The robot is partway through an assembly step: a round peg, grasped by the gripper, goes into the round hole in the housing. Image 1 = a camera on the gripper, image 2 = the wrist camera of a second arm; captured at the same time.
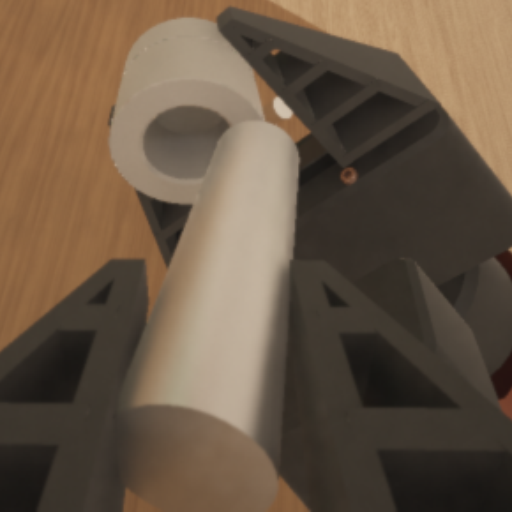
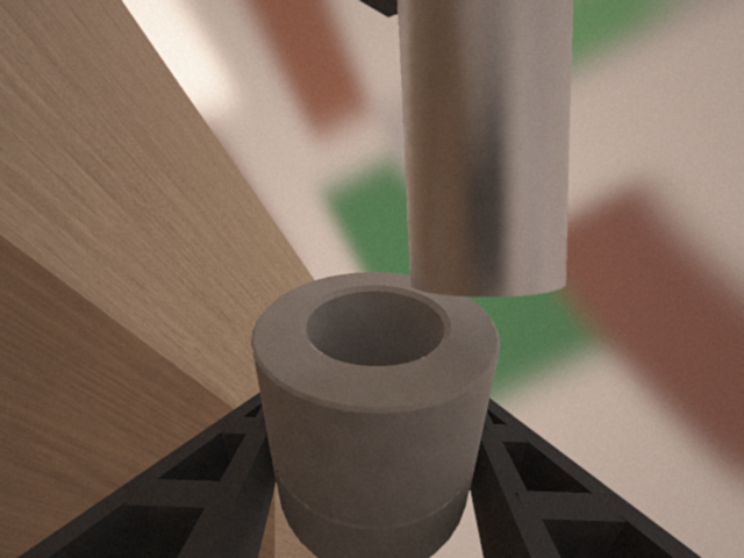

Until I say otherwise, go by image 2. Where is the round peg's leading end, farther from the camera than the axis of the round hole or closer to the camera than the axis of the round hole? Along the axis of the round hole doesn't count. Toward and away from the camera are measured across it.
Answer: Closer
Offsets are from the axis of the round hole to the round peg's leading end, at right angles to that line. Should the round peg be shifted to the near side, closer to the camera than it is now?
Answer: No
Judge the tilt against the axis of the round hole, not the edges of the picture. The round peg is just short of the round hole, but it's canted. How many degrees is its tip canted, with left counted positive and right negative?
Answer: -7°
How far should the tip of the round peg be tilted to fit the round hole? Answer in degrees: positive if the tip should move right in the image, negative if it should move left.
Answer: -7°
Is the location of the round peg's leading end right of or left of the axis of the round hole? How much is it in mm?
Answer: Right, 14 mm
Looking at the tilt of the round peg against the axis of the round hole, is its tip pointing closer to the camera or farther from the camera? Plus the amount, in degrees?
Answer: Closer, 15°
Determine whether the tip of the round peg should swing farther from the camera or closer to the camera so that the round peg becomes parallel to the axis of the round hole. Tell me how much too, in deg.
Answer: Farther, 15°
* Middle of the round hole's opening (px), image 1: (189, 146)
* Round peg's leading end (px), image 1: (256, 158)
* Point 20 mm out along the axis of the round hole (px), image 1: (189, 212)
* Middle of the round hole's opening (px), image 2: (375, 317)
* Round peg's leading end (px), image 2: (482, 281)
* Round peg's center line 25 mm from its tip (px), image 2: (479, 56)
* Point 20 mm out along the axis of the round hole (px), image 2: (377, 180)
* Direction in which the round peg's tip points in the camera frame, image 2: [0.06, 0.99, 0.15]
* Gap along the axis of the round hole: 9 mm
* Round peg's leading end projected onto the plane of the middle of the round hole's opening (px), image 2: (471, 344)
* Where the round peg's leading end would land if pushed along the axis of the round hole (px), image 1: (251, 131)
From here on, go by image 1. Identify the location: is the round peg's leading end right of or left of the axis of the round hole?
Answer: Right
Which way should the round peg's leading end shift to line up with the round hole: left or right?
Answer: Left
